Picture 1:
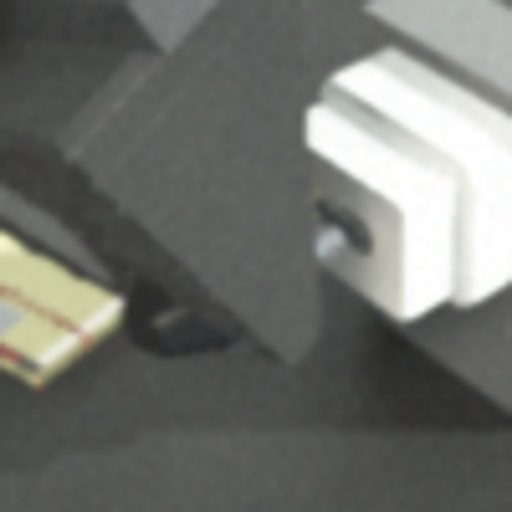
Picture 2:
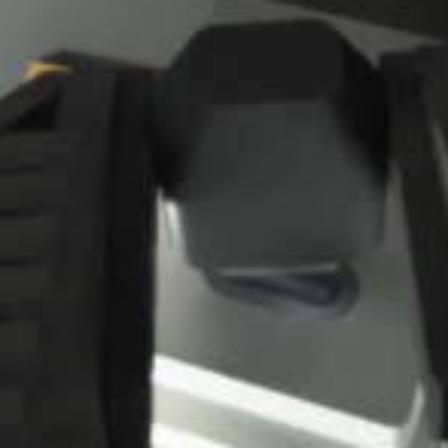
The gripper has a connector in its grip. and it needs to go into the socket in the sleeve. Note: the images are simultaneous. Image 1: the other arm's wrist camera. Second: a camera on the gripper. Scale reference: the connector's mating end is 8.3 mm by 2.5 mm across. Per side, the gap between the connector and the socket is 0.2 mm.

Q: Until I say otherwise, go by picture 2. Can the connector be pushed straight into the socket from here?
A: No. Roll the connector 21° clockwise, as seen from its tail end. Then push it straight in.
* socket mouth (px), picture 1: (341, 222)
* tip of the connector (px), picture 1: (323, 233)
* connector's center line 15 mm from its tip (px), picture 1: (212, 294)
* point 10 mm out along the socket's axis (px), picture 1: (269, 262)
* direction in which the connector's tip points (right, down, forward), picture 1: [0.79, -0.47, 0.38]
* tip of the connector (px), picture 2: (277, 258)
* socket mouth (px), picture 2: (279, 275)
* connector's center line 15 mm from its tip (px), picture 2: (270, 146)
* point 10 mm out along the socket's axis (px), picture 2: (271, 208)
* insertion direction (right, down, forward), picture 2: [0.12, 0.54, 0.83]
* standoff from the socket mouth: 3 mm
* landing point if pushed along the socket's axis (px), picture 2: (279, 274)
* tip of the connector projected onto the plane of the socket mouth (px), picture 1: (341, 223)
